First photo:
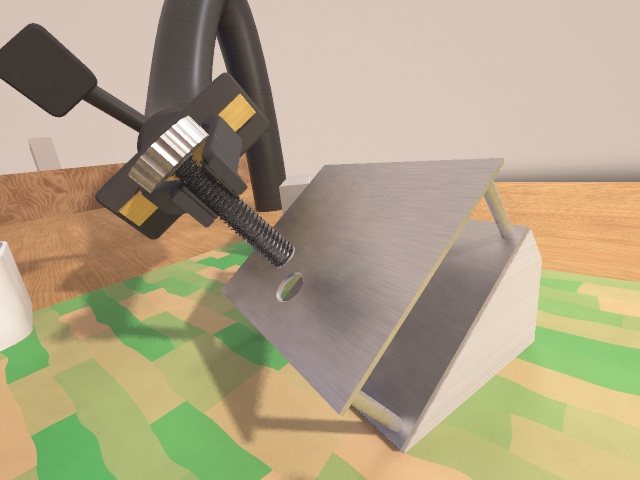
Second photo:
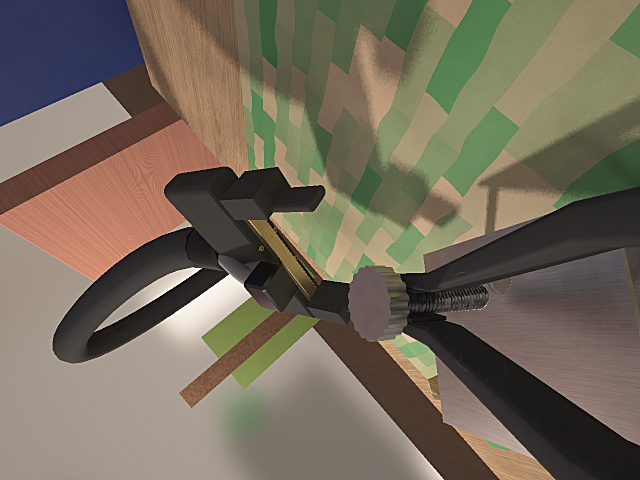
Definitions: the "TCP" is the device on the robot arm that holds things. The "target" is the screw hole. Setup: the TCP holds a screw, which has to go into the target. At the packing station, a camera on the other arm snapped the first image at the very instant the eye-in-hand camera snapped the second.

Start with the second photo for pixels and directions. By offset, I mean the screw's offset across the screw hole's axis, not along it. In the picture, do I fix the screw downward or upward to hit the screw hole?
Fix it upward in the picture.

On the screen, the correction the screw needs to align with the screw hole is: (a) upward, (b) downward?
(a) upward

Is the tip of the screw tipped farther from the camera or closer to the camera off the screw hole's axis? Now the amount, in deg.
Farther, 9°

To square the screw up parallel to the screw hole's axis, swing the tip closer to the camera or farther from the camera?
Closer
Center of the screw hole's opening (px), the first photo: [289, 286]
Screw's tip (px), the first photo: [285, 257]
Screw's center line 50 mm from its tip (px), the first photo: [188, 170]
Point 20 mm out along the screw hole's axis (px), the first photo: [258, 260]
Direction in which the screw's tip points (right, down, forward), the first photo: [0.65, 0.64, 0.40]
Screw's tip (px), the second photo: [479, 296]
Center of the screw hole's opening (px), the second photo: [498, 278]
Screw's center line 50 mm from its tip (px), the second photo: [392, 301]
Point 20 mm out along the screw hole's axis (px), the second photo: [463, 279]
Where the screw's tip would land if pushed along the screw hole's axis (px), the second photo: [498, 295]
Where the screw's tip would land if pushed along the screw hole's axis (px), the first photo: [302, 273]
